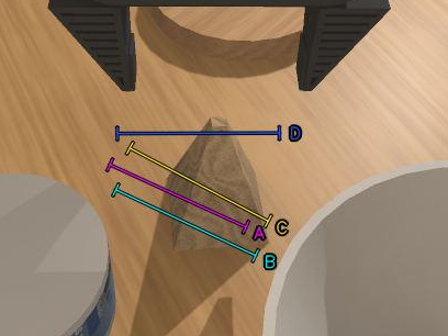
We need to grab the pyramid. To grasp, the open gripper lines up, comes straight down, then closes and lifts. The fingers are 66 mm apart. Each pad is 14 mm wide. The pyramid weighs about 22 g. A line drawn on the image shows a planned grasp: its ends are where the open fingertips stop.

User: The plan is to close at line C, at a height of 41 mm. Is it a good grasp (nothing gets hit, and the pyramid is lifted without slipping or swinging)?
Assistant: No
